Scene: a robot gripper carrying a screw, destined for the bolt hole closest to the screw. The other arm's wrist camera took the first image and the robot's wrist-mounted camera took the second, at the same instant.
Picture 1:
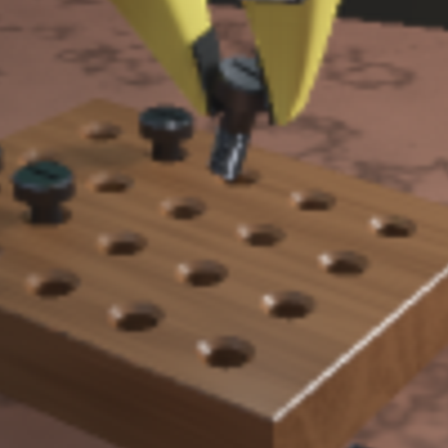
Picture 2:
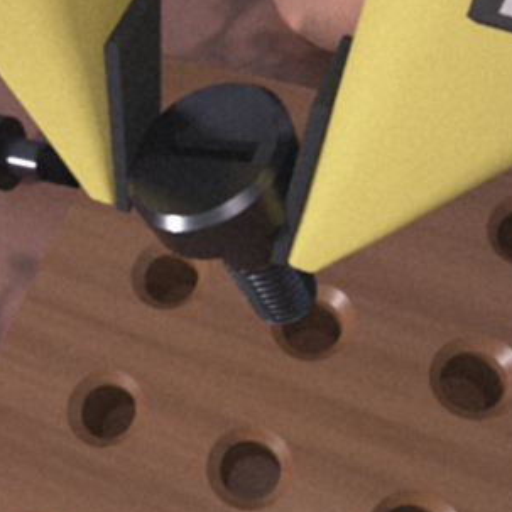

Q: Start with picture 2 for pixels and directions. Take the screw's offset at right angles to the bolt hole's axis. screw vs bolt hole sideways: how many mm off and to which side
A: 3 mm, left
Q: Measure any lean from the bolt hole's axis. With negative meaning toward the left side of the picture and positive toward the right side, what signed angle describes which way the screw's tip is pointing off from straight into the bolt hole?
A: +14°
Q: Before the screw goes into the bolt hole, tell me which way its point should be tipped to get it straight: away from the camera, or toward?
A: Away
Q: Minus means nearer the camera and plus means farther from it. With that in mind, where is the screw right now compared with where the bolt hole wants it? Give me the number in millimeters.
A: -7 mm
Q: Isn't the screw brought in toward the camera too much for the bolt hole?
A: Yes
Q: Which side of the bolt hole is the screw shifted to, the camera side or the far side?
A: The camera side, 7 mm.
